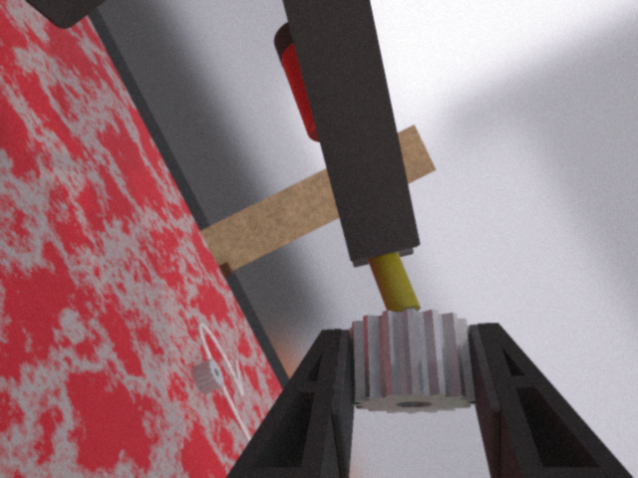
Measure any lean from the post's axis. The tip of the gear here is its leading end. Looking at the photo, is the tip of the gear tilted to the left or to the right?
To the right.
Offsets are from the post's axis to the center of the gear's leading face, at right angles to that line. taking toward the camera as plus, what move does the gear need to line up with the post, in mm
-2.9 mm
